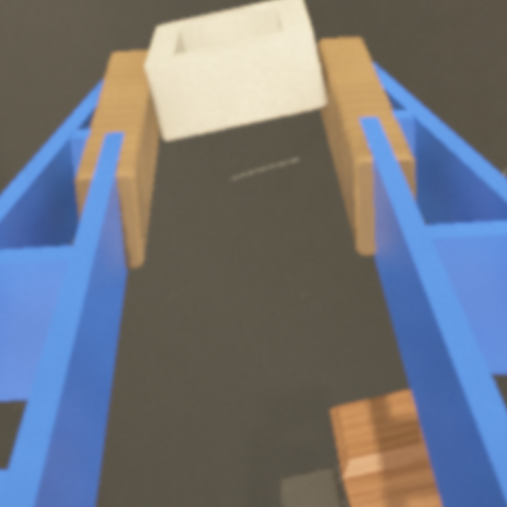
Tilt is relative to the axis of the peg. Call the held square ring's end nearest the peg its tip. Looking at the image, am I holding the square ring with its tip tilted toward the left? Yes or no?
Yes
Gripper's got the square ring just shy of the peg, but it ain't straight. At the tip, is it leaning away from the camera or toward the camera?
Toward
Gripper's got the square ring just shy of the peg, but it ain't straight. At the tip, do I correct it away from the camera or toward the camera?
Away
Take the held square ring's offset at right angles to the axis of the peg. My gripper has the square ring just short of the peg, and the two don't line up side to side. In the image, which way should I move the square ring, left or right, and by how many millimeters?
Right, 7 mm
